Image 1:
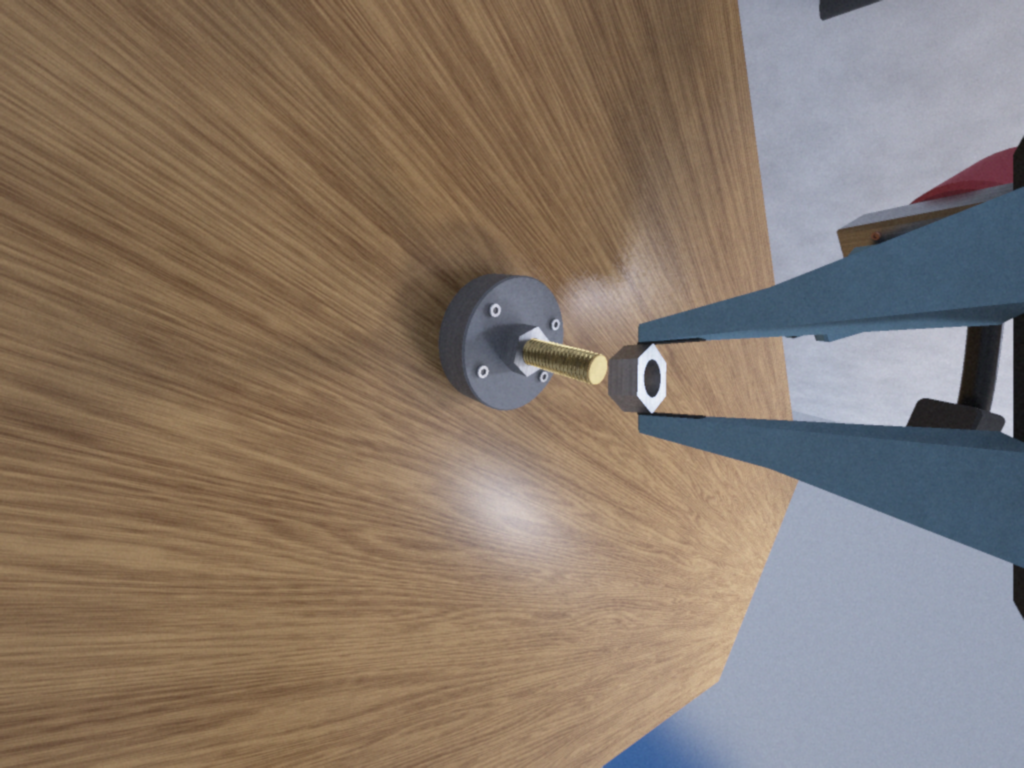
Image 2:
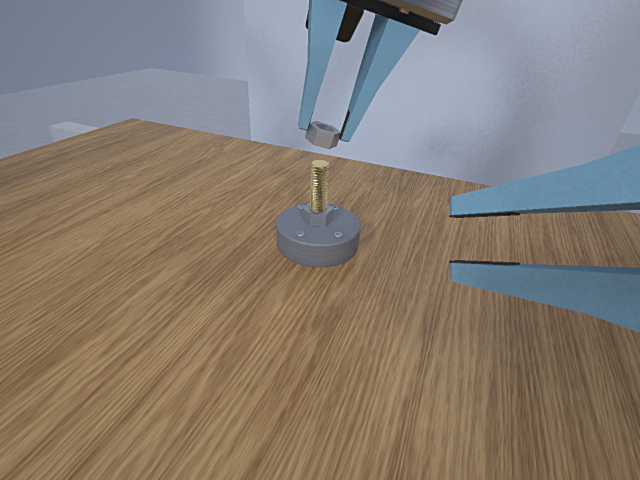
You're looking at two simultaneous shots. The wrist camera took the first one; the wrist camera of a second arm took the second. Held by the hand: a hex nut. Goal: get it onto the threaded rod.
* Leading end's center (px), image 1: (623, 378)
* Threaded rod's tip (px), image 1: (598, 369)
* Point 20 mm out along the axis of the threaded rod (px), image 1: (648, 383)
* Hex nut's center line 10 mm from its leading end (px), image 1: (651, 378)
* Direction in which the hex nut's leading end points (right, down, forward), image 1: [-0.70, 0.00, 0.72]
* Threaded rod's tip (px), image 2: (320, 162)
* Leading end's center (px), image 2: (320, 142)
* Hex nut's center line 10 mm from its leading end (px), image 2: (325, 127)
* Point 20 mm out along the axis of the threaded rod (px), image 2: (321, 133)
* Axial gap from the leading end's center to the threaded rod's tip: 12.8 mm
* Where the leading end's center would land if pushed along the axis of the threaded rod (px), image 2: (319, 160)
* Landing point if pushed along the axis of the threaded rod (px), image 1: (591, 369)

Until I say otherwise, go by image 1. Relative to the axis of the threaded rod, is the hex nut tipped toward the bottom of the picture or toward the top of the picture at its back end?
Up

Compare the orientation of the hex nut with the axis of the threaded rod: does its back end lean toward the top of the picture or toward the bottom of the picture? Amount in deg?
Up, 14°

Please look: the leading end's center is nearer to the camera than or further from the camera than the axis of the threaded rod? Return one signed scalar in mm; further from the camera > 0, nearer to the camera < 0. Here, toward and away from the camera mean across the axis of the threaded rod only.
-4.1

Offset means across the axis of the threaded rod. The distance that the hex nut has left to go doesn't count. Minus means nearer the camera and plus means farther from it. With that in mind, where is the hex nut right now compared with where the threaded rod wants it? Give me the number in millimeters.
-4.1 mm
